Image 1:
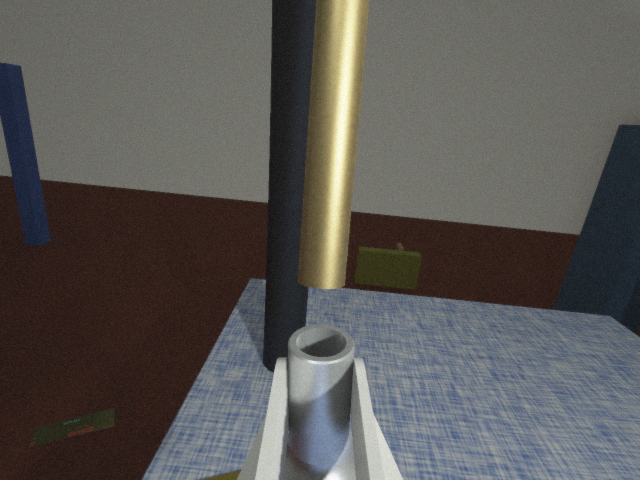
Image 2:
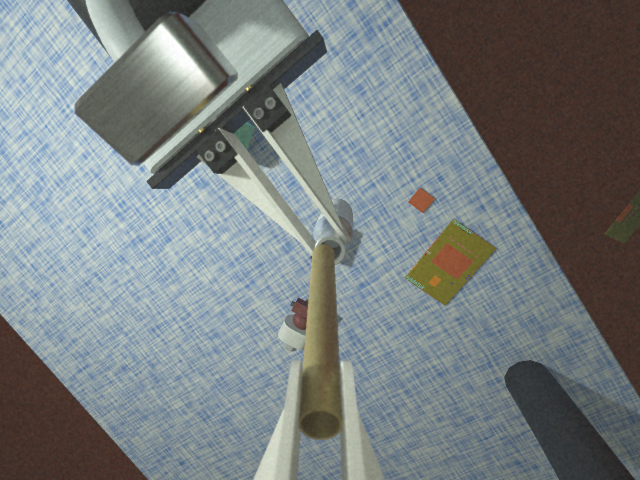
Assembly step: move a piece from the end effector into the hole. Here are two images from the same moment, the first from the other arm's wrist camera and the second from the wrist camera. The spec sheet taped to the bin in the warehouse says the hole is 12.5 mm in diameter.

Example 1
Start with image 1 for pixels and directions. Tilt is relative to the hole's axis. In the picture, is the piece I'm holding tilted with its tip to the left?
Yes
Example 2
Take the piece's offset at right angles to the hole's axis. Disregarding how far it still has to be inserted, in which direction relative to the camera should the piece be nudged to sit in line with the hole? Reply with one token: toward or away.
away
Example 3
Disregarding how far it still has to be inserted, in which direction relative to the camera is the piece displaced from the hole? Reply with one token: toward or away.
toward
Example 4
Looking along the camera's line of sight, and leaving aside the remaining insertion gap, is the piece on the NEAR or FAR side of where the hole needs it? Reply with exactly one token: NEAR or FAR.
NEAR
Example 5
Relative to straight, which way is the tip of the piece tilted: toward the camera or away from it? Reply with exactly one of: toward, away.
toward
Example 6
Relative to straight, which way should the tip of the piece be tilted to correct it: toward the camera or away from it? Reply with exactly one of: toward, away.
away
